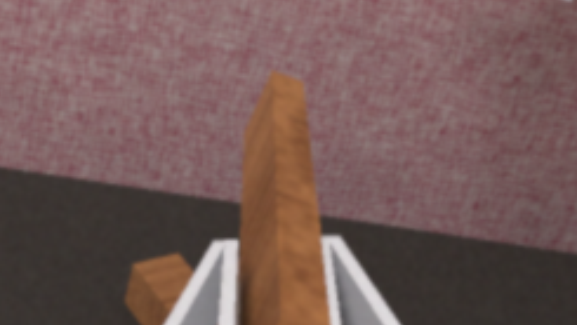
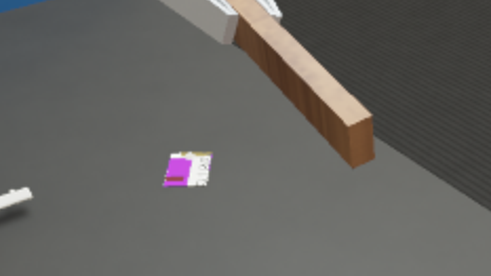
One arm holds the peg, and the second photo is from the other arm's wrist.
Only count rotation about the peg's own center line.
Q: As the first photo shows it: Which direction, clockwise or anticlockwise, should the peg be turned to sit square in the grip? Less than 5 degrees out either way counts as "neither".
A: Anticlockwise

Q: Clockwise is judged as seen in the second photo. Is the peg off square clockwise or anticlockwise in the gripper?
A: Anticlockwise

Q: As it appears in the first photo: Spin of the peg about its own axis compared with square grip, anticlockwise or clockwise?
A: Clockwise
